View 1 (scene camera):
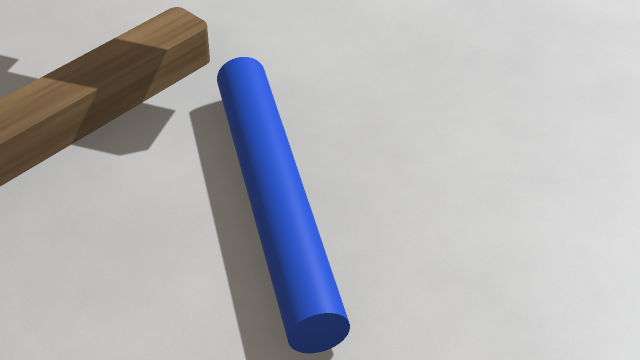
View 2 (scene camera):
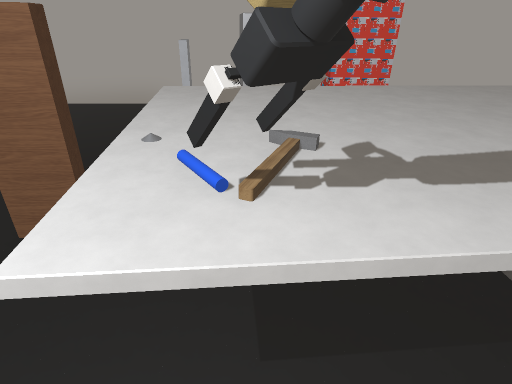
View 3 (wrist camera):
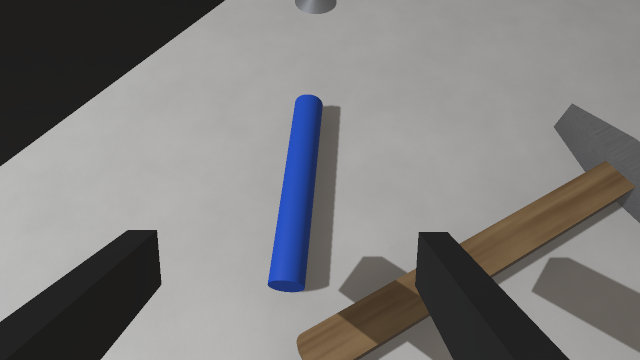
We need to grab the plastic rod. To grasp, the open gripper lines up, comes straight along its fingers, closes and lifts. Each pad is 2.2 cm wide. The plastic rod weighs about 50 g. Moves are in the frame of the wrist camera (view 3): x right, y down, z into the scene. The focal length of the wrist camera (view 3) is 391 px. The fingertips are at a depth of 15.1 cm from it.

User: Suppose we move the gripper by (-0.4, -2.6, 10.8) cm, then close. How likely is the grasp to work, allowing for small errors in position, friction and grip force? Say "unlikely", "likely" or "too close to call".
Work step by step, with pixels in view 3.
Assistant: Open fingertips: (221, 184) and (370, 185)
Their height above the table: 1.8 cm
Way in: clear.
The fingers overlap it by 1.6 cm from their tips.
Width at the pads: 2.1 cm
Once gripped, the pads press on it about 5° from head-on.
Weight: about 50 g
Center of mass: (299, 182)
The pads can hold that.
Answer: likely

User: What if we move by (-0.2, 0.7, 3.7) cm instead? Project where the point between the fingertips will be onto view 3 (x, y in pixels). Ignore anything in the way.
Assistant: (290, 256)

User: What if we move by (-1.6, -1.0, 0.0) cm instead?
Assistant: (247, 230)

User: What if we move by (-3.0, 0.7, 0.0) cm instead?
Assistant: (211, 276)

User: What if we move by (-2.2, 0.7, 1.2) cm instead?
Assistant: (237, 267)

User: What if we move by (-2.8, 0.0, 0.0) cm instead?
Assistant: (217, 257)

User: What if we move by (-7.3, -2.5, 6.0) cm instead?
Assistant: (162, 189)

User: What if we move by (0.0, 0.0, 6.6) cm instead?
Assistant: (298, 233)

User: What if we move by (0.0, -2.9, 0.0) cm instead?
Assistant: (288, 182)
